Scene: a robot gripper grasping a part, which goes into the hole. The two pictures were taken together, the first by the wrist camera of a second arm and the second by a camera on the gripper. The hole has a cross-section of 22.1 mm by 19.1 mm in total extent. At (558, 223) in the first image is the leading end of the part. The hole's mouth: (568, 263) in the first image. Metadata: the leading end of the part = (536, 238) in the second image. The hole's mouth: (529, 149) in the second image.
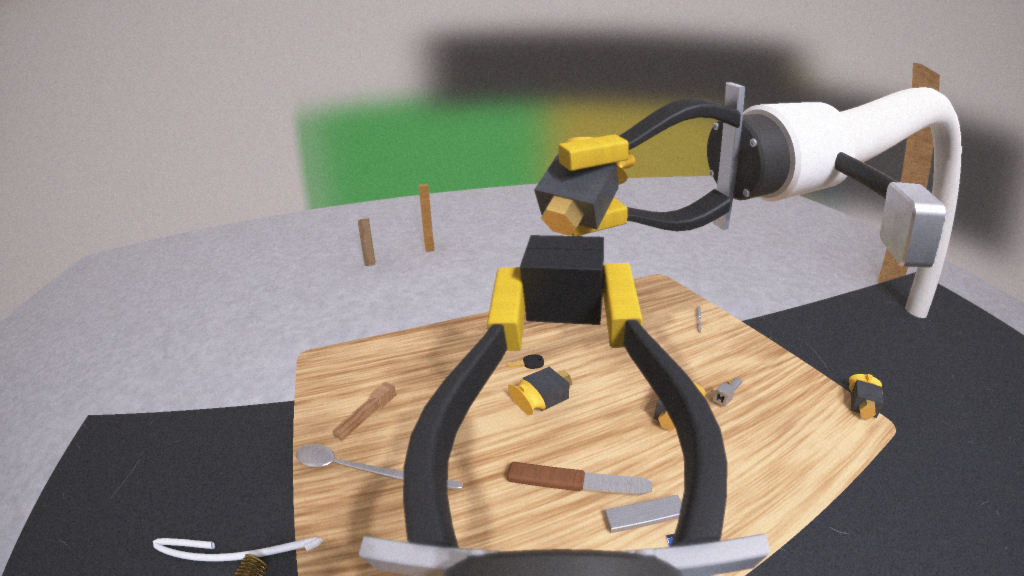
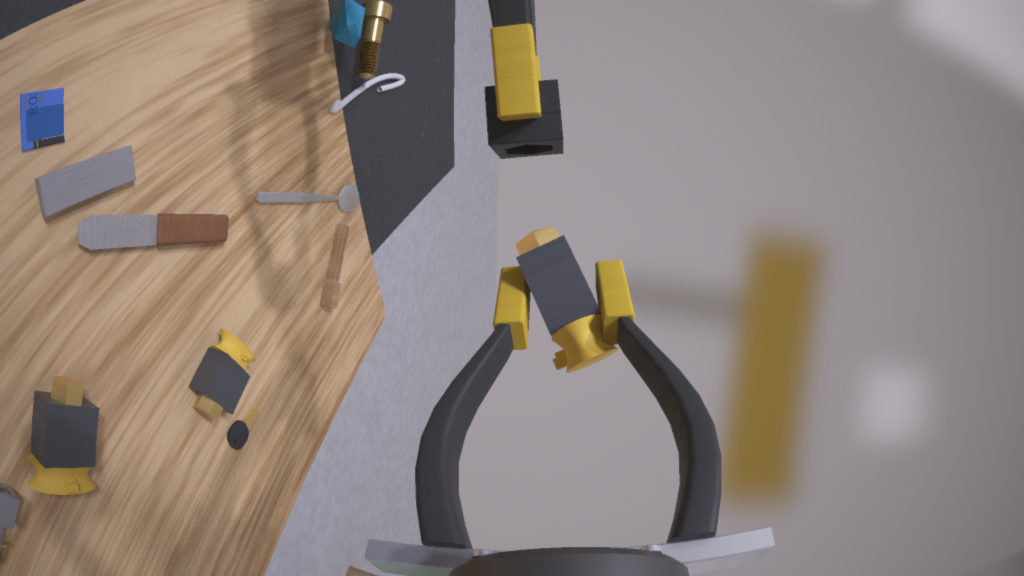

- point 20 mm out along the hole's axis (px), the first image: (572, 239)
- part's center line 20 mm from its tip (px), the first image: (573, 195)
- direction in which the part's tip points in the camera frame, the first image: [-0.47, 0.79, -0.39]
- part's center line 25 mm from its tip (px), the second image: (560, 291)
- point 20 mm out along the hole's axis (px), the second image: (532, 198)
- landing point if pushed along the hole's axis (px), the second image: (530, 153)
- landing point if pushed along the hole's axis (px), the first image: (547, 263)

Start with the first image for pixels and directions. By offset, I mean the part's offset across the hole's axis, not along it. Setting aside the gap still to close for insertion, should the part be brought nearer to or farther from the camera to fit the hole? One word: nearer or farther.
nearer

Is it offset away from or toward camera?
Away

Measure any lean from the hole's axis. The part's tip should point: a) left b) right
b

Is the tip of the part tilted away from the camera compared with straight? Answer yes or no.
yes

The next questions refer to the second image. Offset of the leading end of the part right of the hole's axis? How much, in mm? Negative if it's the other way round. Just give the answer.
0.3

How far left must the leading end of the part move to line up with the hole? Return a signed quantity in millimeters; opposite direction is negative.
0.3
